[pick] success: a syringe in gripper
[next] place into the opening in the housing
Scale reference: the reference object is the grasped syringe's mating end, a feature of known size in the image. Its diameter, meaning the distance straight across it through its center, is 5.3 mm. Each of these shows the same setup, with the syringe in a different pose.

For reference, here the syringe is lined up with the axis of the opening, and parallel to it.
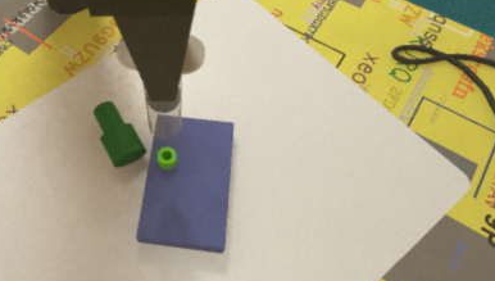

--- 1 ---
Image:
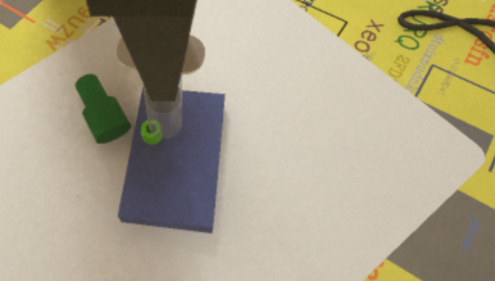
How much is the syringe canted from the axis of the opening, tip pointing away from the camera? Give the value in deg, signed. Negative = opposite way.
0

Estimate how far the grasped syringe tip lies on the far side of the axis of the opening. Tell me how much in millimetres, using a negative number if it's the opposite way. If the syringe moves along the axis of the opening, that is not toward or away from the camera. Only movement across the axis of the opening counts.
-8.8

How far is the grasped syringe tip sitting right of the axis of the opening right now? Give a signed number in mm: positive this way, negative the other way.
8.4
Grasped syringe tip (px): [165, 135]

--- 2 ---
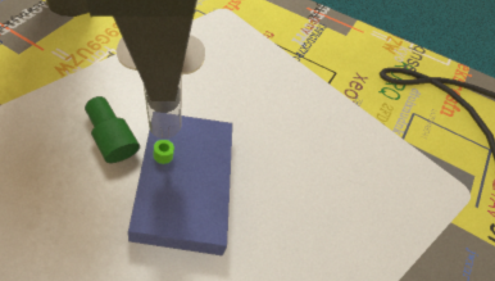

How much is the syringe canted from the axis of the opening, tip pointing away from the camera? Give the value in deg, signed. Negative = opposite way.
10

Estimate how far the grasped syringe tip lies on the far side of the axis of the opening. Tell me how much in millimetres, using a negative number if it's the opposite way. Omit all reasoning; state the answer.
0.8

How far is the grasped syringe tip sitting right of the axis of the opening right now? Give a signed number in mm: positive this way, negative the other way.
0.4
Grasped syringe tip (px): [165, 135]

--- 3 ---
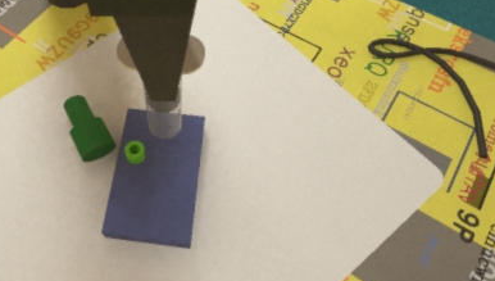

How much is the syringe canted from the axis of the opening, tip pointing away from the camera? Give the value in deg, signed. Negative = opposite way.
0

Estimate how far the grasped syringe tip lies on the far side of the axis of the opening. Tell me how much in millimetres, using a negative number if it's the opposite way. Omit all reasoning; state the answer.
-5.5

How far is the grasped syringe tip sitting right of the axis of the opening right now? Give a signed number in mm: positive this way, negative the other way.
21.4
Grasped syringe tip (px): [165, 135]

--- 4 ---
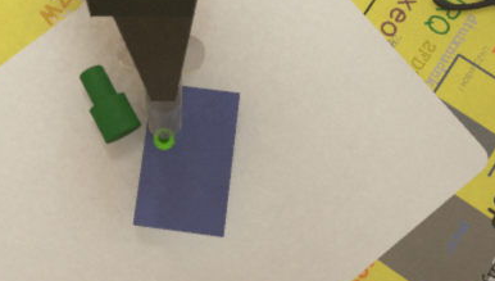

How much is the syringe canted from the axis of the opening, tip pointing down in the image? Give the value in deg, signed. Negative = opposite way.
19

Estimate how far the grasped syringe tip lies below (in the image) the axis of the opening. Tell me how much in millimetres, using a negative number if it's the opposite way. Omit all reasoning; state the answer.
-1.0

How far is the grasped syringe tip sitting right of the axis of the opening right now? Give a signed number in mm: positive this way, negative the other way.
1.1
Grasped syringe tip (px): [165, 135]

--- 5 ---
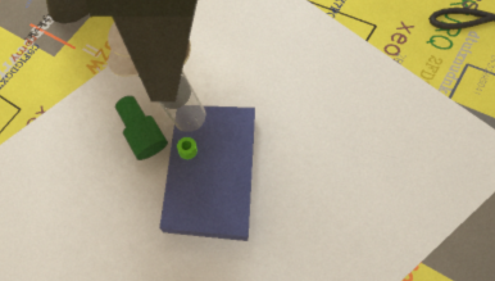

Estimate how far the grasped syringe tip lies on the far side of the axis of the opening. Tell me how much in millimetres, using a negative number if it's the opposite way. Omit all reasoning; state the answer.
-2.9

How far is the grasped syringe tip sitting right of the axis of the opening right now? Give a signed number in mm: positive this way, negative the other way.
9.2
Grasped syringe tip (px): [196, 126]
